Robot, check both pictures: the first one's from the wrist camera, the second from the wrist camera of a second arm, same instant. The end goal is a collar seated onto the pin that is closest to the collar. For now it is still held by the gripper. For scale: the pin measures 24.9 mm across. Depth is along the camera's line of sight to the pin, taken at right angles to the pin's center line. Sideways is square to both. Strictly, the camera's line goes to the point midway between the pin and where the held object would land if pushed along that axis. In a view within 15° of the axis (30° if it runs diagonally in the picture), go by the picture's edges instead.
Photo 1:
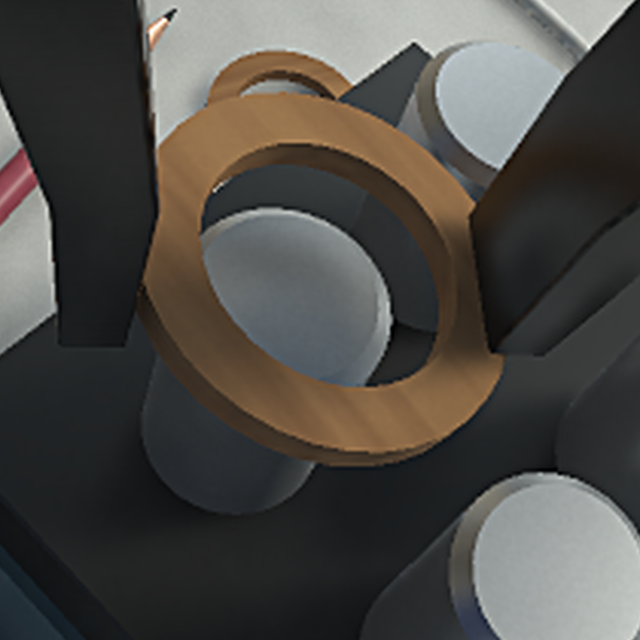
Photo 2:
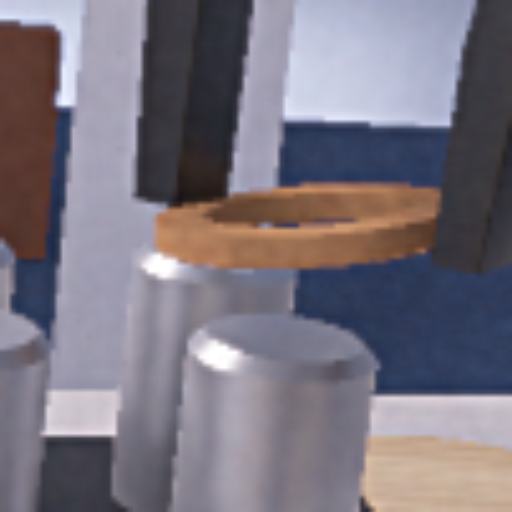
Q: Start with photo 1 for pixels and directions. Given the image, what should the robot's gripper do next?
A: Swing the collar's top 9 degrees to the left and 5 degrees nearer to the camera, pivoting on its bottom. Shift the collar 2.2 mm to the left and 4.3 mm further from the camera. Then slide it straight on.
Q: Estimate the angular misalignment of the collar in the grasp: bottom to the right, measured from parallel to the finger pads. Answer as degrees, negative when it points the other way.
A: -10
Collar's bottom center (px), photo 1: (317, 279)
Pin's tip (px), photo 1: (288, 294)
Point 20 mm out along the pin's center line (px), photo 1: (328, 198)
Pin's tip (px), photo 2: (284, 337)
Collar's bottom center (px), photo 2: (310, 239)
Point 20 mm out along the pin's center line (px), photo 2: (300, 188)
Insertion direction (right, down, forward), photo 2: [-0.11, 0.98, 0.18]
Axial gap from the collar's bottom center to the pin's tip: 12.4 mm
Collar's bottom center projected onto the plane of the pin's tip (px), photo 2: (299, 329)
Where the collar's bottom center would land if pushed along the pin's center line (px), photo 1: (292, 333)
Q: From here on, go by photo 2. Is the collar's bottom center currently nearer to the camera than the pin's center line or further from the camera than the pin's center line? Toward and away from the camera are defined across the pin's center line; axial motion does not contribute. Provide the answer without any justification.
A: Further
